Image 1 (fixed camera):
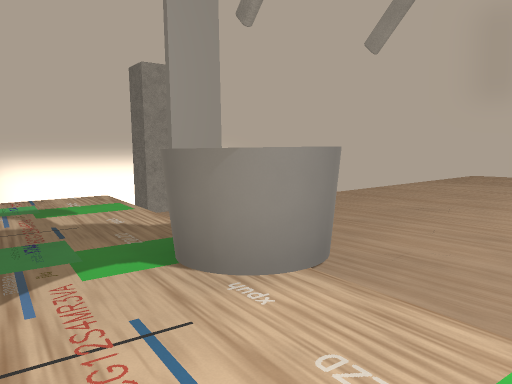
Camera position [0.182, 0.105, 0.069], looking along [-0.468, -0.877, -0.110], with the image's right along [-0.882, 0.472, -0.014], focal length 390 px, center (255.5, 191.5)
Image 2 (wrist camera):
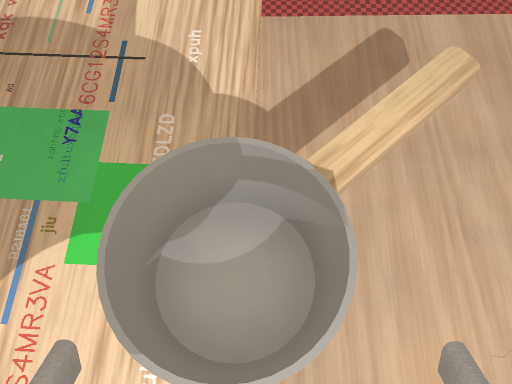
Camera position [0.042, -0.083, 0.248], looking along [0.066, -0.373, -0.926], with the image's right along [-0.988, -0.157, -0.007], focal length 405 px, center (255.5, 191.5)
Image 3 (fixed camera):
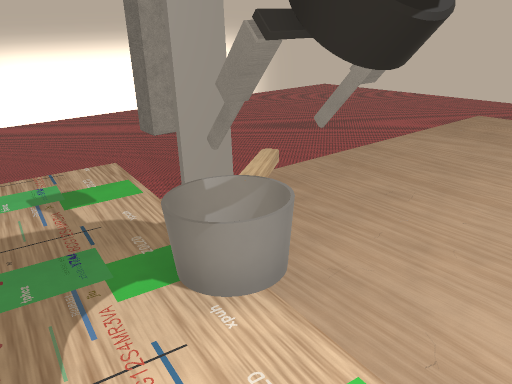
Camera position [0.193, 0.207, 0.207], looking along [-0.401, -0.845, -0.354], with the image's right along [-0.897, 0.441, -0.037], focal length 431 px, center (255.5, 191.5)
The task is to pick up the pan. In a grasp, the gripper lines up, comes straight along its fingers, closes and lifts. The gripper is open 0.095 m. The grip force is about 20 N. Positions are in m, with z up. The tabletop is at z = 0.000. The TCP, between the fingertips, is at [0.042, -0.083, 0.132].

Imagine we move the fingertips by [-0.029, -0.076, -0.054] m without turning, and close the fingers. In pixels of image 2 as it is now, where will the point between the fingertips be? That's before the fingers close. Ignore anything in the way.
[347, 188]

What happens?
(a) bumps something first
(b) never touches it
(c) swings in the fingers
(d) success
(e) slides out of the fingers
b

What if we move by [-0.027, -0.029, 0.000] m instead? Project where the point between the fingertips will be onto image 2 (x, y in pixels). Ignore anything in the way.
[365, 264]

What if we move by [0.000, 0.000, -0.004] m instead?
[258, 356]

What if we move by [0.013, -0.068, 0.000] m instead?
[250, 128]

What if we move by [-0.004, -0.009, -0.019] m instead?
[277, 327]

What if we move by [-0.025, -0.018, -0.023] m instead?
[341, 309]
